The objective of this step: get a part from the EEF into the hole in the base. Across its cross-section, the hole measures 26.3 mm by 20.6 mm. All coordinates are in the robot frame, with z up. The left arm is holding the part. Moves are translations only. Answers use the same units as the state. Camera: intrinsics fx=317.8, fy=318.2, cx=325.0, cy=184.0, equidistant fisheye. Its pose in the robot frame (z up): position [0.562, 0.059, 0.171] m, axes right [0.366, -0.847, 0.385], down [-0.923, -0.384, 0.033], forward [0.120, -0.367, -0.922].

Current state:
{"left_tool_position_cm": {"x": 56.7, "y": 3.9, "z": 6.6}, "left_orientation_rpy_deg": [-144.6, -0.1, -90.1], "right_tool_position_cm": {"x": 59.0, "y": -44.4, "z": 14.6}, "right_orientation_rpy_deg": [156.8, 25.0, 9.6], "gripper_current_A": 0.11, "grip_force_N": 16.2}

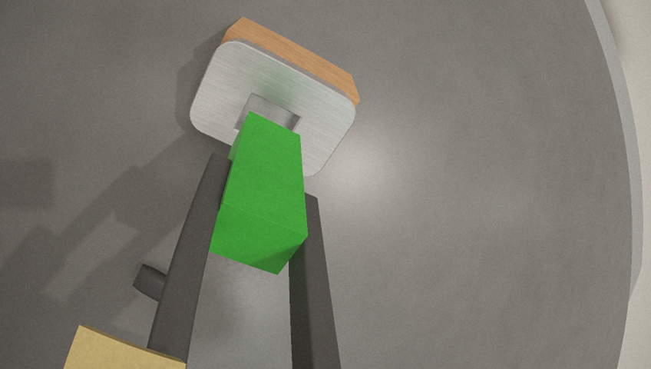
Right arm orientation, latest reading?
[156.8, 25.0, 9.6]
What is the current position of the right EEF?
{"x": 59.0, "y": -44.4, "z": 14.6}
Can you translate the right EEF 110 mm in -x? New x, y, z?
{"x": 48.0, "y": -44.4, "z": 14.6}
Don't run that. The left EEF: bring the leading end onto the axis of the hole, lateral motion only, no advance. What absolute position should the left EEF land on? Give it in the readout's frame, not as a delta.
{"x": 56.7, "y": 3.9, "z": 6.6}
